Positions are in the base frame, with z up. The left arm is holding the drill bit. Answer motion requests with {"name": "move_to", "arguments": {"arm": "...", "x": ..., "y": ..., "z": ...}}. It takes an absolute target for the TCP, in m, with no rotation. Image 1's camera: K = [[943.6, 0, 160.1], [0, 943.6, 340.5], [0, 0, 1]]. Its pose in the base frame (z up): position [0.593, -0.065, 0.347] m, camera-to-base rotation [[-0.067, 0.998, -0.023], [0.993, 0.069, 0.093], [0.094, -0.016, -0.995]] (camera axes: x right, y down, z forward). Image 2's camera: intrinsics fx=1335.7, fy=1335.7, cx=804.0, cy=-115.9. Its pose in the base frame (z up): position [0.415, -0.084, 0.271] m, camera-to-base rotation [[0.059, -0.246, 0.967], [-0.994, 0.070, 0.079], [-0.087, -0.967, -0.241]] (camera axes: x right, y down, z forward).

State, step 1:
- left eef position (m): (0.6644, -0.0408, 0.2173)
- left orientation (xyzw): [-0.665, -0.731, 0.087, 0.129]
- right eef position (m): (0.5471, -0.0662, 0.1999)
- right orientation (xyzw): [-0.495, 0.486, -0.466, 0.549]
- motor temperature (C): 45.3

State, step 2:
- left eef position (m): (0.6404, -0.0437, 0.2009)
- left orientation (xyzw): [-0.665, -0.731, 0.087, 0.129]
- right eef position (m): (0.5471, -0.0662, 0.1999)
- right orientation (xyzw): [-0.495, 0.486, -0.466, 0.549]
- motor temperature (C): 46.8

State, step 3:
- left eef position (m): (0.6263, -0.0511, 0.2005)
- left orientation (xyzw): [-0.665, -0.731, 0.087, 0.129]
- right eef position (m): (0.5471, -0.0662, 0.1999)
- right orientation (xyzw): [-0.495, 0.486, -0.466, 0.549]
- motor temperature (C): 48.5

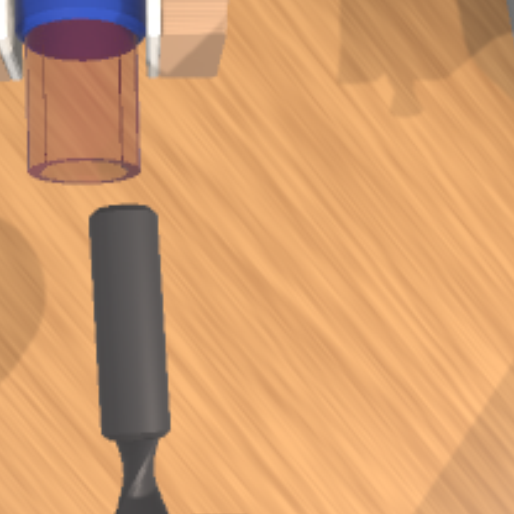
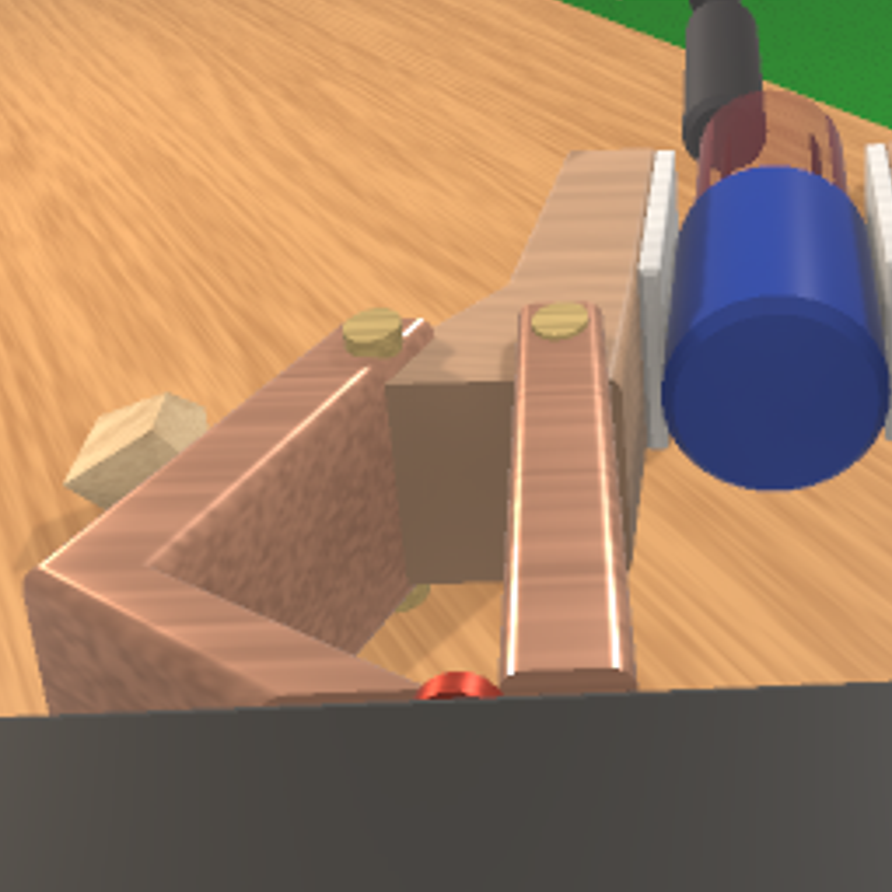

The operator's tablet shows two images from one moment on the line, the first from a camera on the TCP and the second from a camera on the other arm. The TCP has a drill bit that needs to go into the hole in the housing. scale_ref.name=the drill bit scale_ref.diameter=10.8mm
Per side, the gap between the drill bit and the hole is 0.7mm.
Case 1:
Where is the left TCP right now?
(0.6263, -0.0511, 0.2005)
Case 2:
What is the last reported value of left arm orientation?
[-0.665, -0.731, 0.087, 0.129]
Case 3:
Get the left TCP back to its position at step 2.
{"name": "move_to", "arguments": {"arm": "left", "x": 0.6404, "y": -0.0437, "z": 0.2009}}
